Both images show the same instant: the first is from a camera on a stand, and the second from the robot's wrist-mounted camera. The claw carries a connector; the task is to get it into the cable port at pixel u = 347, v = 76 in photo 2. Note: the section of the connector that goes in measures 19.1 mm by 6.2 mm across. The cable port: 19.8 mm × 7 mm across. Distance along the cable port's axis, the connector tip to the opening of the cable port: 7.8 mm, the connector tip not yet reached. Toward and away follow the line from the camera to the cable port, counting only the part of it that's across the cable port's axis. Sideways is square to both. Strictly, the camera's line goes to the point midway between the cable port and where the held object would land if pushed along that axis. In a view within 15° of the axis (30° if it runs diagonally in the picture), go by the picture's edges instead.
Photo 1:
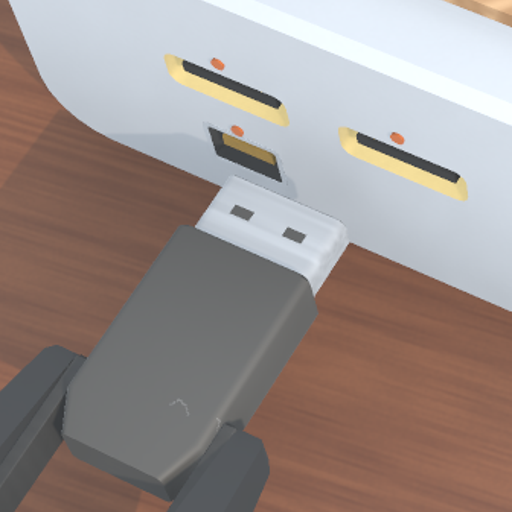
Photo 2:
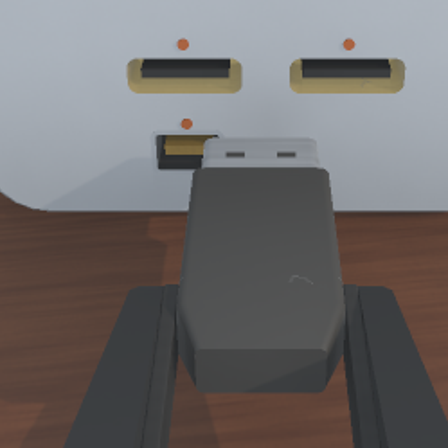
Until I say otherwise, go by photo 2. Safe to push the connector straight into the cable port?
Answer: Not yet. Move the connector 16 mm right and 9 mm toward the camera. Then guide it straight in.
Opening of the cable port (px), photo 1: (402, 163)
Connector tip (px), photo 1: (290, 208)
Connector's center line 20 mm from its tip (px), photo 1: (215, 320)
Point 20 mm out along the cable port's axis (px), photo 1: (328, 278)
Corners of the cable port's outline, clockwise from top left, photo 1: (336, 122), (465, 176), (469, 204), (342, 151)
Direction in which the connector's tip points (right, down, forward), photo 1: [0.46, -0.79, 0.40]
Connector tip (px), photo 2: (260, 152)
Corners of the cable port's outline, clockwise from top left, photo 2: (290, 58), (406, 58), (403, 93), (289, 93)
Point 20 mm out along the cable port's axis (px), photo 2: (359, 142)
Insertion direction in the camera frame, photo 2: [0.00, -0.43, 0.90]
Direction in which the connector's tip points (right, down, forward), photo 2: [0.00, -0.43, 0.90]
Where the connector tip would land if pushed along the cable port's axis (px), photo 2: (260, 126)
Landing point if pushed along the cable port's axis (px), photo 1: (318, 166)
